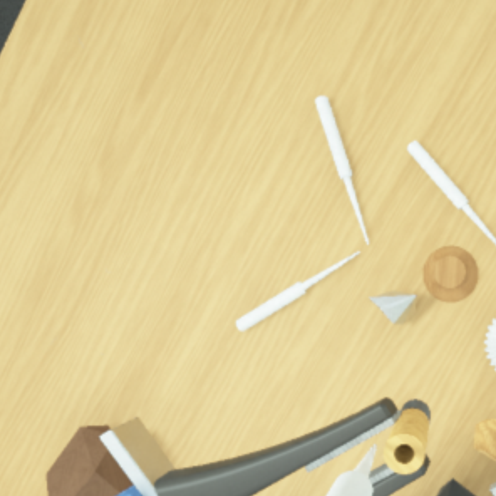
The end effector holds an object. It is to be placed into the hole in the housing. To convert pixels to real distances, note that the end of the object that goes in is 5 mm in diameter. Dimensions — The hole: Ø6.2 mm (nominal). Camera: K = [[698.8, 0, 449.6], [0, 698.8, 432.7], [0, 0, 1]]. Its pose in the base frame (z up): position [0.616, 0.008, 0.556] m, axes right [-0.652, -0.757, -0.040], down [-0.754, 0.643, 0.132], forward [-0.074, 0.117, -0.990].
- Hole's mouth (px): (404, 454)
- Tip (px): (375, 445)
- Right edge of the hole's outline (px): (414, 453)
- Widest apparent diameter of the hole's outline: 21 px
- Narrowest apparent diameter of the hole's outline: 20 px
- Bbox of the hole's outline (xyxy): [393, 443, 414, 464]
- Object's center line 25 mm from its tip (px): (365, 464)
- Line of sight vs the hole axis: 13.0°
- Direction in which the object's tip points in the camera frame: [0.00, -0.19, 0.98]
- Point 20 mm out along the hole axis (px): (399, 470)
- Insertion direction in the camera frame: [0.00, -0.19, 0.98]
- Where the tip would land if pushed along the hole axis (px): (375, 445)
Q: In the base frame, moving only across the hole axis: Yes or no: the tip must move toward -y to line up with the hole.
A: Yes
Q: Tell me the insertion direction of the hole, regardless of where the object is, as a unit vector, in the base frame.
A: [0.07, 0.00, -1.00]
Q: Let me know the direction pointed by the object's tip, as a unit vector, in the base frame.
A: [0.07, 0.00, -1.00]
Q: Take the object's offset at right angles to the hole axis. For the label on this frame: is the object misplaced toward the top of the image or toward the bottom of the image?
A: Top
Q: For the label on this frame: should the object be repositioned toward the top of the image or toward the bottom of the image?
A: Bottom
